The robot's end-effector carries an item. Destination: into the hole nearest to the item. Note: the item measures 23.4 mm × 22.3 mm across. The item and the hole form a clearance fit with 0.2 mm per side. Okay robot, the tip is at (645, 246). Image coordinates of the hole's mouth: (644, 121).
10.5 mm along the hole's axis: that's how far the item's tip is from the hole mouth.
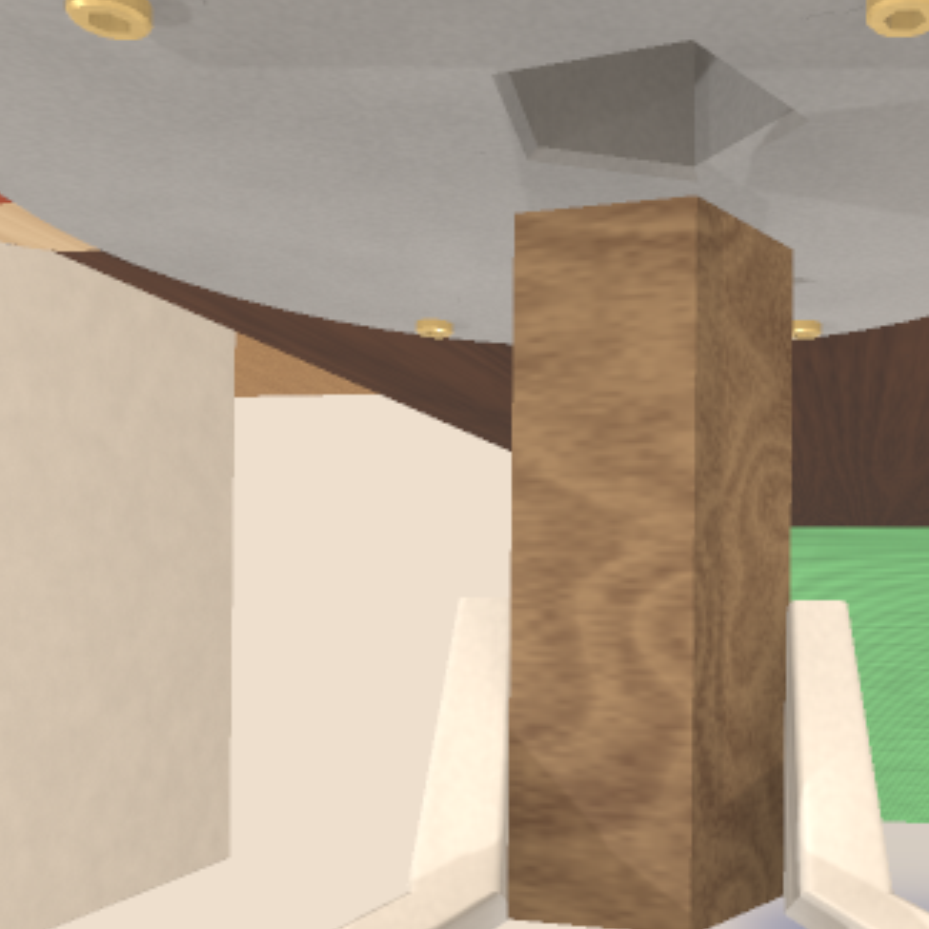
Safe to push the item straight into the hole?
No. Turn the item 3.3° counterclockwise, as seen from its back end. Then guide it straight in.
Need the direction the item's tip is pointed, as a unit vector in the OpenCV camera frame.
[0.01, -1.00, 0.01]
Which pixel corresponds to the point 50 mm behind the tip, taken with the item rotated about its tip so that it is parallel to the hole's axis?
(640, 848)
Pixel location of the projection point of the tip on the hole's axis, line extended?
(643, 246)
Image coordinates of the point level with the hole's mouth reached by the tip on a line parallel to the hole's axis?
(646, 121)
